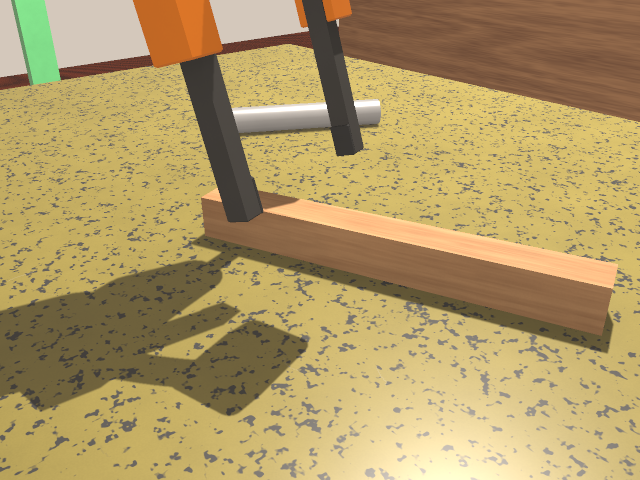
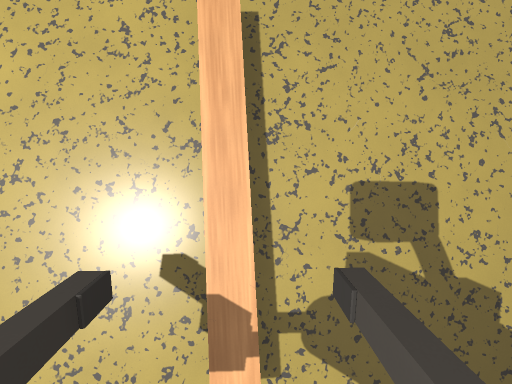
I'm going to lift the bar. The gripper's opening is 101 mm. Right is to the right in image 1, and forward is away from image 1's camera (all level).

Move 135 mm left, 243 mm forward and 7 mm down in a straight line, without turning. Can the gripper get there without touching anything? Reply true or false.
true
